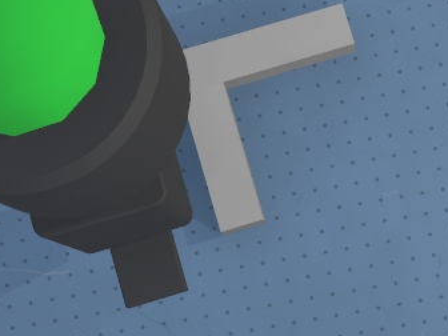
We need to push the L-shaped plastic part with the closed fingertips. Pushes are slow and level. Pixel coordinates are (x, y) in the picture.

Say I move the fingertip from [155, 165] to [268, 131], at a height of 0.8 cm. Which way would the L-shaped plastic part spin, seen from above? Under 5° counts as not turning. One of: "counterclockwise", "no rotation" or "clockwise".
counterclockwise

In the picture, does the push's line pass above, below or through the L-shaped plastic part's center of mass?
Below it

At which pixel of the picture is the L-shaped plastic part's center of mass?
[245, 99]
